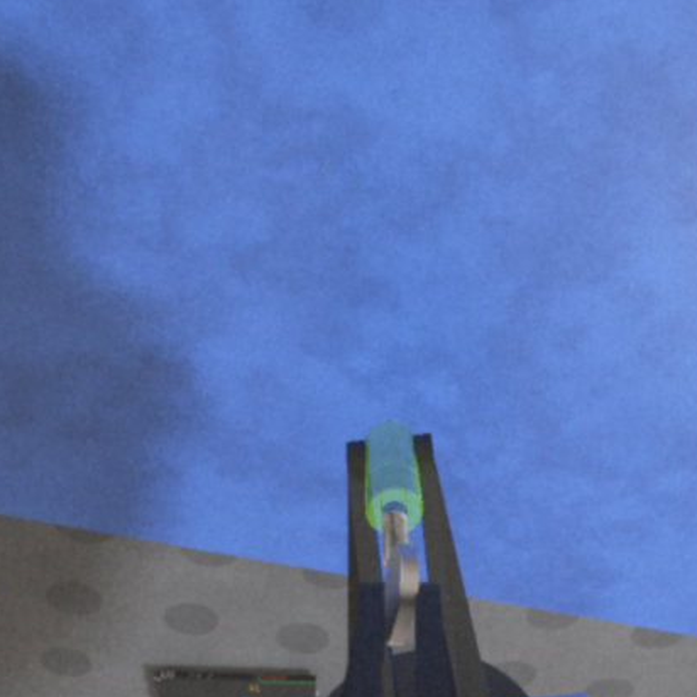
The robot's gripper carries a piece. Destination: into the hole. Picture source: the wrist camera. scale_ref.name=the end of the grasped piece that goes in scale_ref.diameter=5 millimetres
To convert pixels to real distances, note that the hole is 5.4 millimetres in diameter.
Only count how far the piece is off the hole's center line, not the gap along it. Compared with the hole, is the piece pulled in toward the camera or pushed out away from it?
Pulled in

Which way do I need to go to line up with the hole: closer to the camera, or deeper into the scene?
Deeper into the scene.

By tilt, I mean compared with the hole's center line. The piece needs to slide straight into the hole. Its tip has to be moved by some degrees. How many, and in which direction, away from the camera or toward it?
9 degrees, away from the camera.

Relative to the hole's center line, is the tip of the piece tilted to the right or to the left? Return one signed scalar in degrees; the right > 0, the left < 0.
0
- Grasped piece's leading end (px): (393, 518)
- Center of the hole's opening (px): (394, 512)
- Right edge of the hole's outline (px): (407, 511)
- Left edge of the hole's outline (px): (381, 513)
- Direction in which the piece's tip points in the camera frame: [-0.06, -0.47, 0.88]
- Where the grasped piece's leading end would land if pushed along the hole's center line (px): (392, 496)
